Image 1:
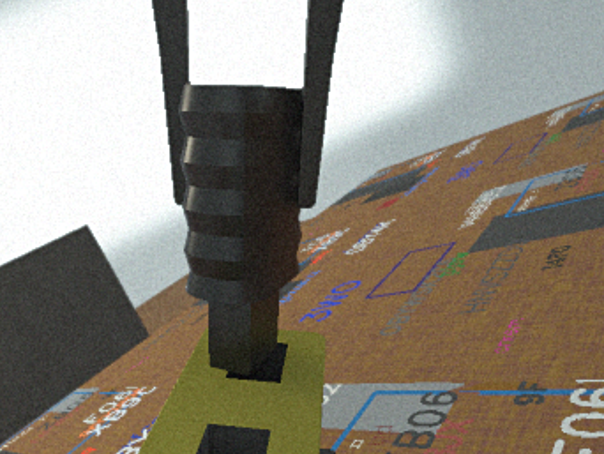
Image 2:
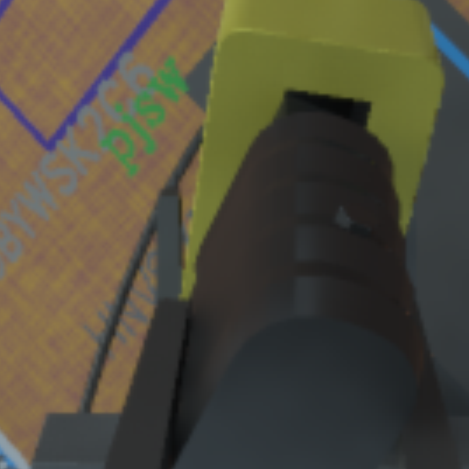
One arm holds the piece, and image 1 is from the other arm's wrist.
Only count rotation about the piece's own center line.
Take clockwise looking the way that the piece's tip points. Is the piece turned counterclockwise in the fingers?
no

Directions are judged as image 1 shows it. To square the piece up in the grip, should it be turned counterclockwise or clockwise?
counterclockwise

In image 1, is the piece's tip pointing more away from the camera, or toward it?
away

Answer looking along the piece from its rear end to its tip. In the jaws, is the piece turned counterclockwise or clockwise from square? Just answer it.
clockwise

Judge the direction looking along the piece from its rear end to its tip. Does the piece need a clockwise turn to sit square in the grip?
no
